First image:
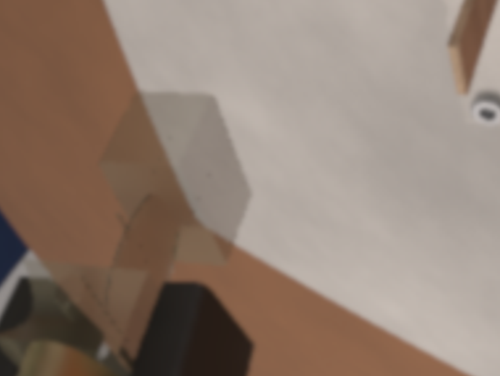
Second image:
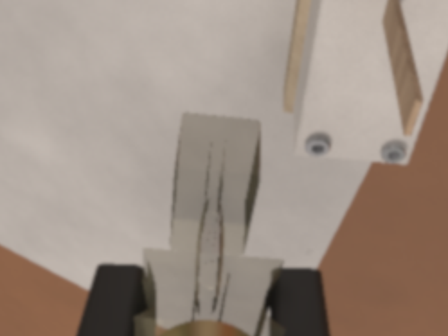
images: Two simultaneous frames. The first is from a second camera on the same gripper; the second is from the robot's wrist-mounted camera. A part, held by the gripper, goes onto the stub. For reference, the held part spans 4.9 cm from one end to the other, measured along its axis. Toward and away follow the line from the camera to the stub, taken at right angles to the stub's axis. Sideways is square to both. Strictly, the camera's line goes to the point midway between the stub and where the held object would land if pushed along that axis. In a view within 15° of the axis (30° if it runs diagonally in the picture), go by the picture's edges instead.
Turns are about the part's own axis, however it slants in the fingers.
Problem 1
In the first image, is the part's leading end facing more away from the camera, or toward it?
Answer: Away

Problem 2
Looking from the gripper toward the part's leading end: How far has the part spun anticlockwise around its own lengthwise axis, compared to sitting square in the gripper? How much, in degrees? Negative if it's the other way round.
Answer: -8.7

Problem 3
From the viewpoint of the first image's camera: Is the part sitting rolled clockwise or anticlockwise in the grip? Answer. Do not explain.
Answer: Clockwise
